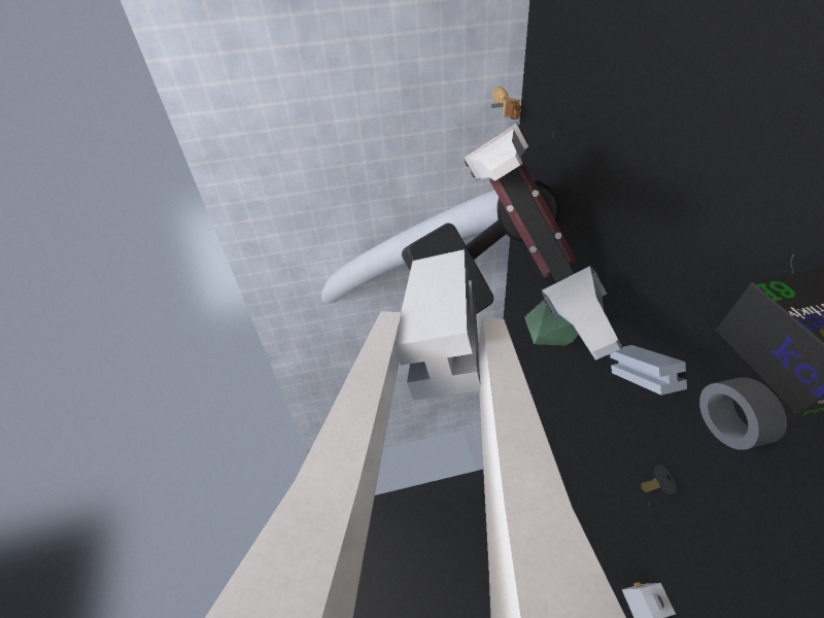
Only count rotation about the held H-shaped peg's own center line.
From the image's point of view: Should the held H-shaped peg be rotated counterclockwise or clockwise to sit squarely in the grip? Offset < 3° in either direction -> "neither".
clockwise
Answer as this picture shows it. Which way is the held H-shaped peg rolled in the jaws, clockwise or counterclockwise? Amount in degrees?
counterclockwise, 17°
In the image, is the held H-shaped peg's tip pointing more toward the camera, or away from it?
away
